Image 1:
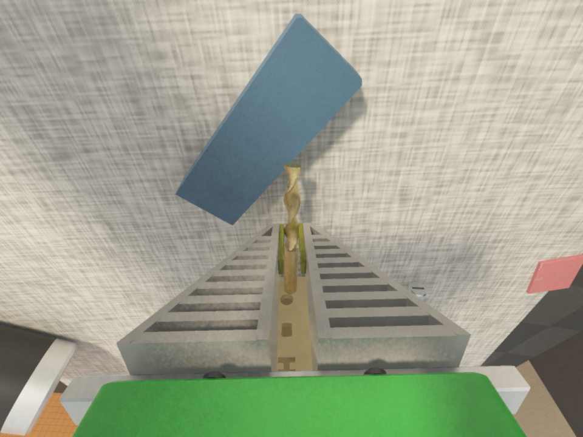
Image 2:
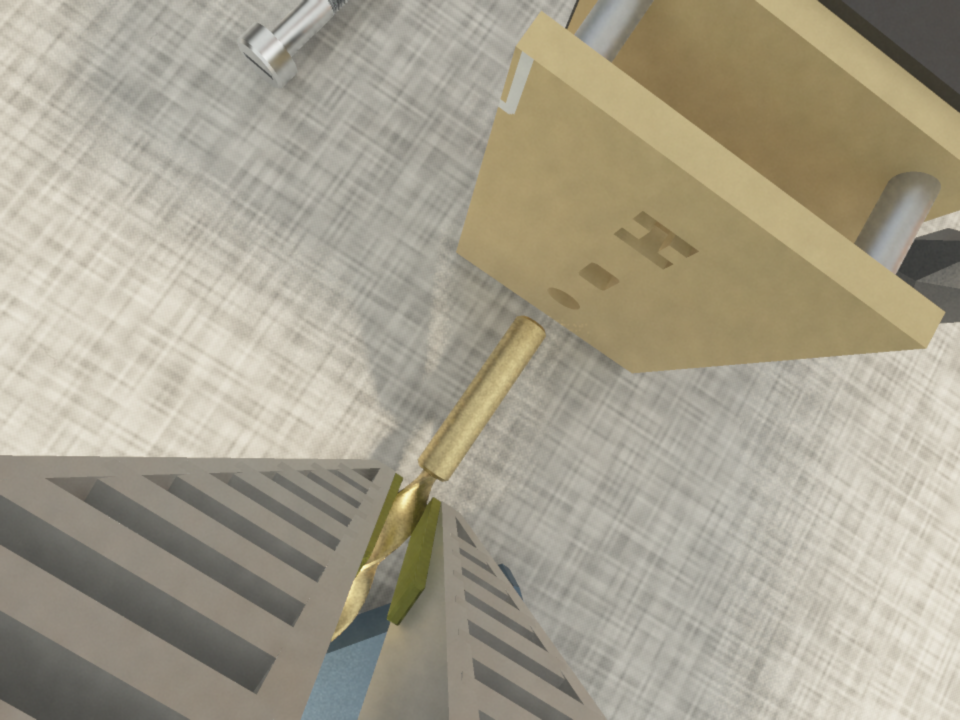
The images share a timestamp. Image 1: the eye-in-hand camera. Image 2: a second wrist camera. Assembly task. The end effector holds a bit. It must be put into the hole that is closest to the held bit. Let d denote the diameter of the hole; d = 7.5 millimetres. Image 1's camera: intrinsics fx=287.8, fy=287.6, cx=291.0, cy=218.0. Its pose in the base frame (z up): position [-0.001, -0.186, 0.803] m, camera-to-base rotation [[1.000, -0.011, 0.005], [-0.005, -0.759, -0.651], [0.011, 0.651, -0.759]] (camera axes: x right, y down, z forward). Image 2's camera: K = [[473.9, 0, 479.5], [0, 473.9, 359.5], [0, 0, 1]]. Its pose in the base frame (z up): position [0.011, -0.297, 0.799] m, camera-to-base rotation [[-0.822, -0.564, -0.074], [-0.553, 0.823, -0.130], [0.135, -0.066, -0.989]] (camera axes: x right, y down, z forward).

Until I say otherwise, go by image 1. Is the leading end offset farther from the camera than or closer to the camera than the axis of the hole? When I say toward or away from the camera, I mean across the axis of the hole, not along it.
farther

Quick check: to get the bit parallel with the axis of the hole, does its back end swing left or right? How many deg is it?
left, 2°

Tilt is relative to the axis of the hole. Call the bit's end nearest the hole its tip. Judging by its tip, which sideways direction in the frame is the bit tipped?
Left

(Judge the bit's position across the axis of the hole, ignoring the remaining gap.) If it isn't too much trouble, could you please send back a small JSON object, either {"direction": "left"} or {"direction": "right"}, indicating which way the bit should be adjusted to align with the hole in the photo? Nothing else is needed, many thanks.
{"direction": "left"}

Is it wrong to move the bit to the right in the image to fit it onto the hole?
Yes

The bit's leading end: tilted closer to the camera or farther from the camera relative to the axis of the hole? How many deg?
0°
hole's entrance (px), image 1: [286, 299]
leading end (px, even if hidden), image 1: [290, 289]
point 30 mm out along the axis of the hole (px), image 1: [285, 265]
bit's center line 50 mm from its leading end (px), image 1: [291, 223]
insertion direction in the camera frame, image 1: [0.02, 0.76, 0.65]
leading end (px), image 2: [533, 324]
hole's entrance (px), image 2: [563, 298]
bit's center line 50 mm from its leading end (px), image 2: [387, 536]
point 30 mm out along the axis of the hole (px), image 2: [483, 423]
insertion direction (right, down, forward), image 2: [0.54, -0.83, 0.13]
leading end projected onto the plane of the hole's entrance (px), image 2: [552, 293]
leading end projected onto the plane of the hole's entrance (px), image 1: [290, 297]
